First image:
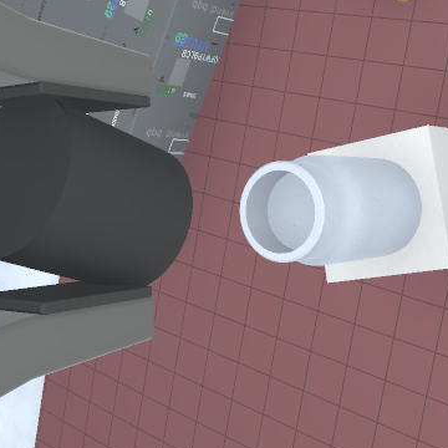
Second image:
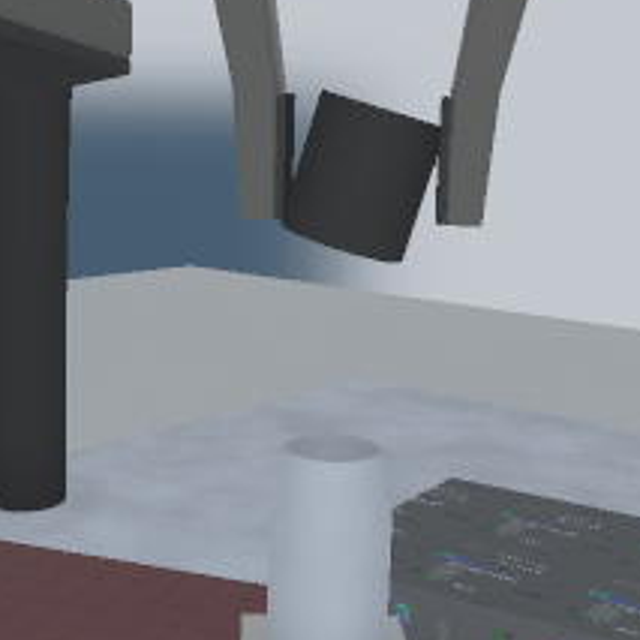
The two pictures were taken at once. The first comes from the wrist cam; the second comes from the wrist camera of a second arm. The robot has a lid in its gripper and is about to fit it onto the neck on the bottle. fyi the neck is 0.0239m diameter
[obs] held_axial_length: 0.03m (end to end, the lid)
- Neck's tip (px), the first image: [279, 211]
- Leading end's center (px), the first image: [136, 218]
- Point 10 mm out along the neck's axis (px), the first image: [254, 212]
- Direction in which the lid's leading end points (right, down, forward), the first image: [0.59, 0.28, 0.75]
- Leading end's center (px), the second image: [340, 242]
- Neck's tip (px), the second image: [333, 447]
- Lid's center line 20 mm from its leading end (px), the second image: [369, 154]
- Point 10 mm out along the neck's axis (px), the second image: [334, 404]
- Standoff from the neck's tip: 46.0 mm
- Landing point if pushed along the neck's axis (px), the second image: [333, 445]
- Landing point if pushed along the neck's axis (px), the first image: [272, 212]

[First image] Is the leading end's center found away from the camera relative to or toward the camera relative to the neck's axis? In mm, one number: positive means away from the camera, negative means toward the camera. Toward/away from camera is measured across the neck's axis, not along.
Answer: 2.1

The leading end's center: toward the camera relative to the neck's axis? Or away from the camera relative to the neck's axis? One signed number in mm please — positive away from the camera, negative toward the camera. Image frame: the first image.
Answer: 2.1

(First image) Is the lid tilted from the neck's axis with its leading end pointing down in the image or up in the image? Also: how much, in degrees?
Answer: 16° down

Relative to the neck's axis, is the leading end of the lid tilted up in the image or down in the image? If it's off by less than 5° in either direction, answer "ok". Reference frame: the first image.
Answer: Down
